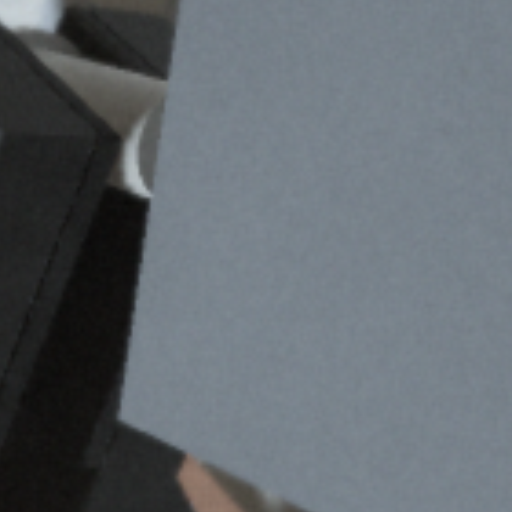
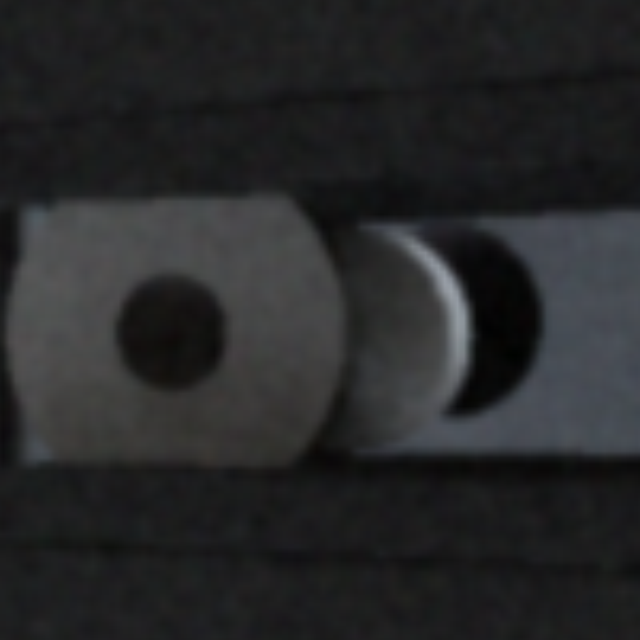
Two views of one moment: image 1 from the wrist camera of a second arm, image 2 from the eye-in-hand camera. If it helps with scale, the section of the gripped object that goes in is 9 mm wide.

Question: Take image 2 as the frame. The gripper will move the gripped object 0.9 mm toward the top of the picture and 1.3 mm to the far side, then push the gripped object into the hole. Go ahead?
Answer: Yes. It's already straight, so go ahead.
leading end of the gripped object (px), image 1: (184, 147)
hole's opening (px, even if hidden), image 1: (340, 179)
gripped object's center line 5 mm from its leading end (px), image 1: (142, 134)
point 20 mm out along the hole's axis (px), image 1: (155, 124)
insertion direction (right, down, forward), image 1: [0.73, 0.22, -0.65]
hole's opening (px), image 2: (446, 321)
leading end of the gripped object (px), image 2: (361, 338)
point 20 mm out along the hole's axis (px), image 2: (312, 313)
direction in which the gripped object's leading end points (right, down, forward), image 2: [0.37, -0.01, 0.93]
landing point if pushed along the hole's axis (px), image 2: (472, 341)
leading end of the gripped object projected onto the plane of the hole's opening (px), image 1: (347, 196)

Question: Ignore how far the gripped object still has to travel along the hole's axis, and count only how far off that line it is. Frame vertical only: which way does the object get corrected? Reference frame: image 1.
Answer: Toward the top

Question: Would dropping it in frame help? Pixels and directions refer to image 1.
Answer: No
